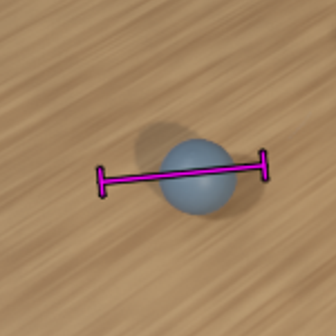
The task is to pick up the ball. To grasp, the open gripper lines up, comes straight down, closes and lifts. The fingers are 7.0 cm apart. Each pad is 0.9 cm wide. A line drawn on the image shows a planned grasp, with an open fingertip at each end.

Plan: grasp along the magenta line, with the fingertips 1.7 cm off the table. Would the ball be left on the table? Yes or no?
No
